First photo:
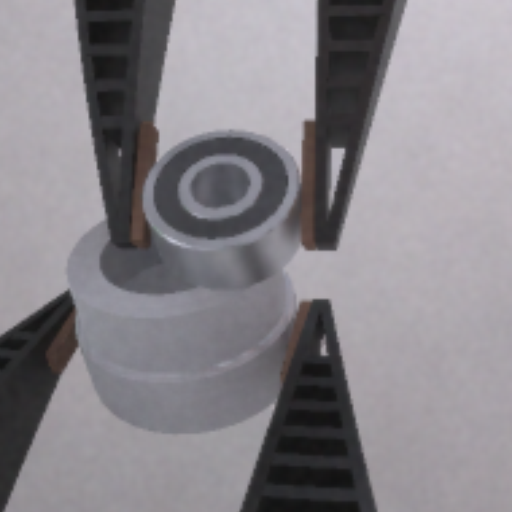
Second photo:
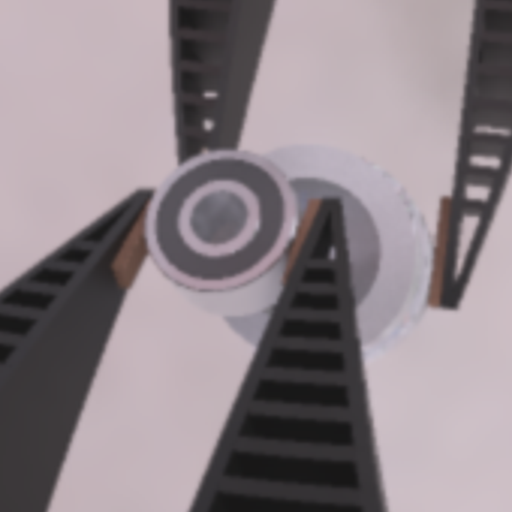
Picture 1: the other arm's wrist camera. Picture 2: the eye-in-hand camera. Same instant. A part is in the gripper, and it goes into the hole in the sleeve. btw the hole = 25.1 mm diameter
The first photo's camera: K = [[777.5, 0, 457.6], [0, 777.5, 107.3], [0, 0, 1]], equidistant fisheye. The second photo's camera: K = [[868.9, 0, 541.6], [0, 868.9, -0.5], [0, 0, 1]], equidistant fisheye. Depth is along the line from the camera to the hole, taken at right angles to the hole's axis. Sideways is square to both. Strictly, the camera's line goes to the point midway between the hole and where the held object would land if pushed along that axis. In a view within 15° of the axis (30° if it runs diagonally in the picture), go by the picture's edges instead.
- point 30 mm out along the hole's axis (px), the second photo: [256, 226]
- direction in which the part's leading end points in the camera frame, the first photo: [-0.06, 0.74, 0.67]
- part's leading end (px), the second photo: [237, 245]

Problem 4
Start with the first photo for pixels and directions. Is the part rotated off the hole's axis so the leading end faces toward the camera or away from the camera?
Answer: away

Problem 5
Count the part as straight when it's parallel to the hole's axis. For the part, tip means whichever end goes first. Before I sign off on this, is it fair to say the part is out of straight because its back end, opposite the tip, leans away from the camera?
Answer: No
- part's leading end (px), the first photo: [229, 226]
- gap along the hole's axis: 4 mm
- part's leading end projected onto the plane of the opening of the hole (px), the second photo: [244, 248]
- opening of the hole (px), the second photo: [305, 251]
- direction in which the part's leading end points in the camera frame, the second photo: [-0.01, 0.66, 0.75]
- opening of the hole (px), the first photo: [171, 249]

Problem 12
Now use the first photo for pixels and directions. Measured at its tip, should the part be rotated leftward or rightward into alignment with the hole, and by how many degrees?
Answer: Leftward, 4°
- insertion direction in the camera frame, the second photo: [-0.04, 0.39, 0.92]
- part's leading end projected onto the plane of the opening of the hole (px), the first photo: [233, 248]
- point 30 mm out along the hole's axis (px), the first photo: [140, 80]
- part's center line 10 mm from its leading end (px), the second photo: [218, 217]
